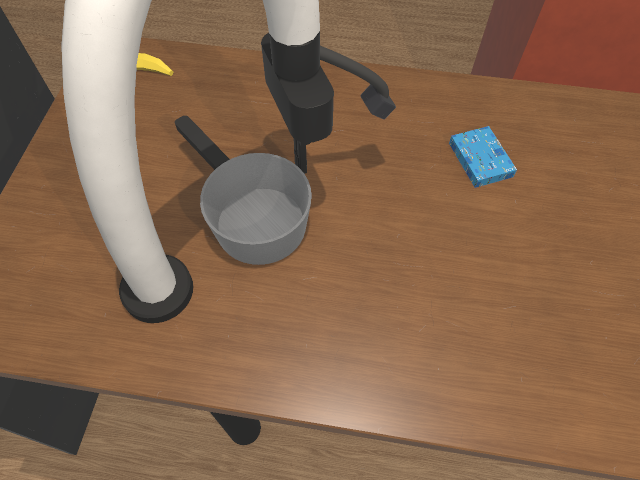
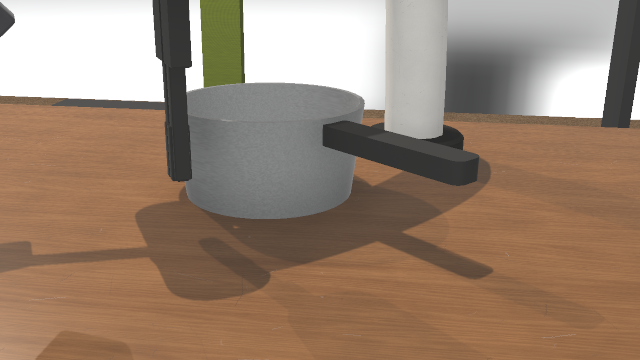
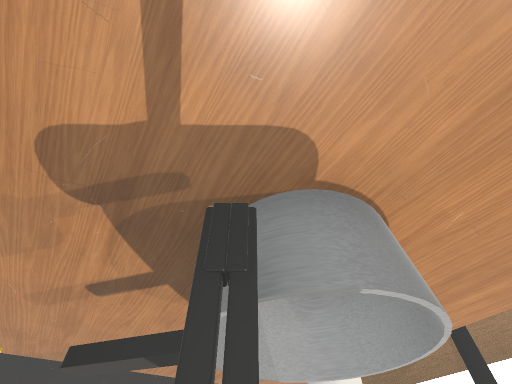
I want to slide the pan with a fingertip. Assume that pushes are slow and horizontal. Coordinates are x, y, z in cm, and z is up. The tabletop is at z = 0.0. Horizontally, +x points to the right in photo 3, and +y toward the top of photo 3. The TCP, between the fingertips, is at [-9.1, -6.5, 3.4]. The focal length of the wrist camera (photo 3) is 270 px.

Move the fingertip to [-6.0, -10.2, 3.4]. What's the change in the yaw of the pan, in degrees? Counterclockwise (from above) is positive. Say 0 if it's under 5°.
-10

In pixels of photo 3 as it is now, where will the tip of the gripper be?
[289, 255]

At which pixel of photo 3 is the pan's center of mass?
[296, 283]

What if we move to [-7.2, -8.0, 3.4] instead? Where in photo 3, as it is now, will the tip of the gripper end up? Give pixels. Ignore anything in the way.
[270, 231]

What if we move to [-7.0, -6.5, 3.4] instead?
[275, 211]

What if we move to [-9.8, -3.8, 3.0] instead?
[211, 161]
